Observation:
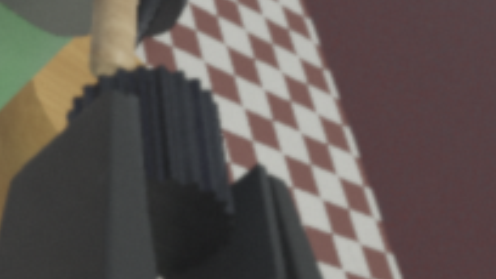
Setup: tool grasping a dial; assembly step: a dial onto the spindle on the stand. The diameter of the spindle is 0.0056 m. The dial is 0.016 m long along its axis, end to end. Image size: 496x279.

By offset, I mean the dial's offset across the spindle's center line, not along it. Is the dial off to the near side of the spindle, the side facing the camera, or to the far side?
near
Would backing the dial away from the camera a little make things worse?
No
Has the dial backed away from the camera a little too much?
No
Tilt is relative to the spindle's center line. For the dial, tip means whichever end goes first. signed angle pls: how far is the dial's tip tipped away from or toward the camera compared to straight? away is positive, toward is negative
-3°
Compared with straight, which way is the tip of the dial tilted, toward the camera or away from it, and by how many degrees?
Toward the camera, 3°
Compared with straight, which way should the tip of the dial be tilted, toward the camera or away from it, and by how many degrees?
Away from the camera, 3°
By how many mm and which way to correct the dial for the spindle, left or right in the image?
4.0 mm left
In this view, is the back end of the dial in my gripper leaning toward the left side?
No
